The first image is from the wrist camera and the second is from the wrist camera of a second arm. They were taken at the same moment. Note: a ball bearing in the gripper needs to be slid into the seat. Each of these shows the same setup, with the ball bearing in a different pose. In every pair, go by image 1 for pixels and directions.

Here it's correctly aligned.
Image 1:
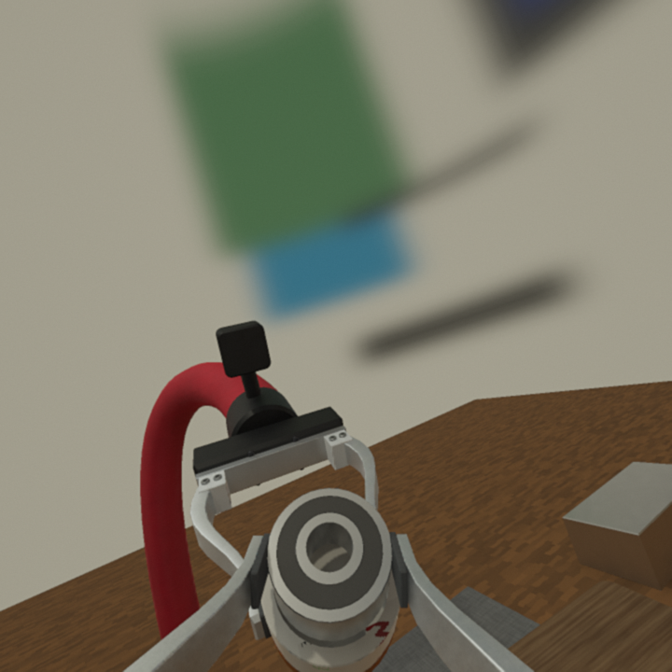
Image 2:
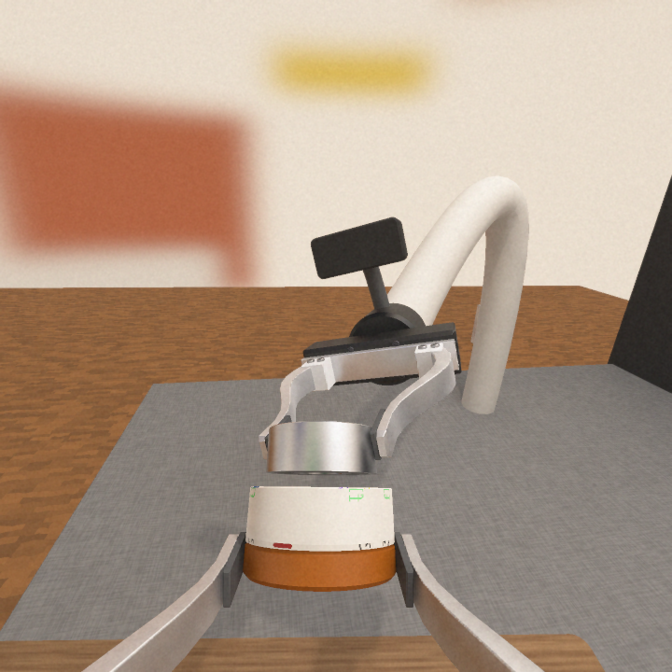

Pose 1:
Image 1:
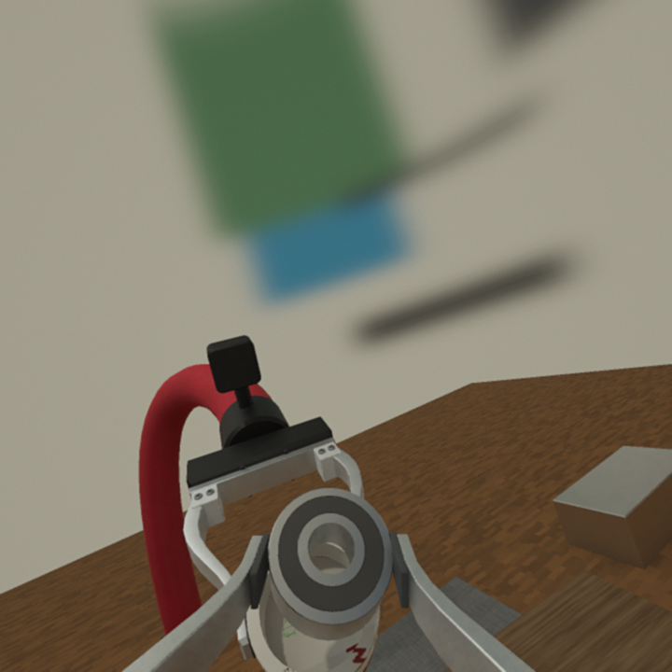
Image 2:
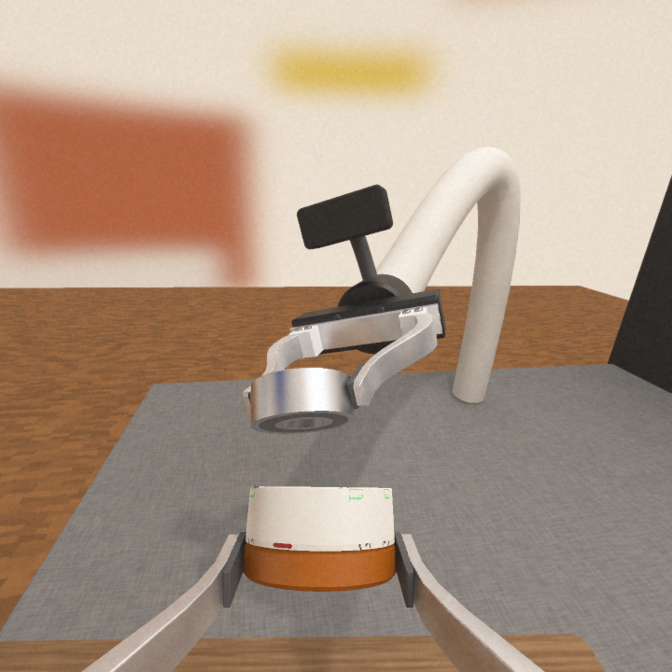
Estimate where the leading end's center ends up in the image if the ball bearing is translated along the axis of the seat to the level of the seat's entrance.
[329, 588]
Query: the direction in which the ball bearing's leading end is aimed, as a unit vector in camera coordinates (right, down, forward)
[-0.07, 0.79, 0.60]
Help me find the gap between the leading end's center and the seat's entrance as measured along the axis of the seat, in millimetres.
25.3 mm
